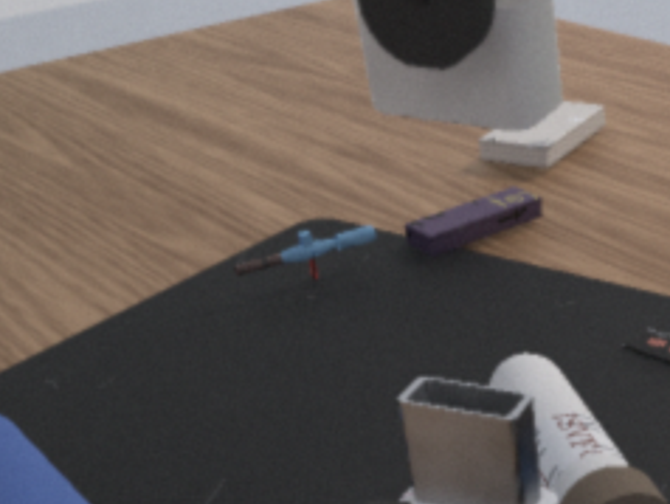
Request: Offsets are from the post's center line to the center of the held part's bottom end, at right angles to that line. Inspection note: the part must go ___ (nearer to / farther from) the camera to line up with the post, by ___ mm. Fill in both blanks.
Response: Farther from, 5.7 mm

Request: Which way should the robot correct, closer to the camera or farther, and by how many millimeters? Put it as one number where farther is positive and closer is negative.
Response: +5.7 mm

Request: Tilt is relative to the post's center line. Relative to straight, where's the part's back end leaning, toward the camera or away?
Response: It's leaning toward the camera.

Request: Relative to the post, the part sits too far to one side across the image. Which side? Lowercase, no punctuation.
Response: right

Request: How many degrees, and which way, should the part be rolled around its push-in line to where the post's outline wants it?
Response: 4.8° counterclockwise.

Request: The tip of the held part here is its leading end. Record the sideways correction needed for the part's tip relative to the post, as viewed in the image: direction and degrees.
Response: Left, 1.9°

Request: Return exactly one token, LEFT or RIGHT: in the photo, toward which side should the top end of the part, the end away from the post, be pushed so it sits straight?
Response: RIGHT
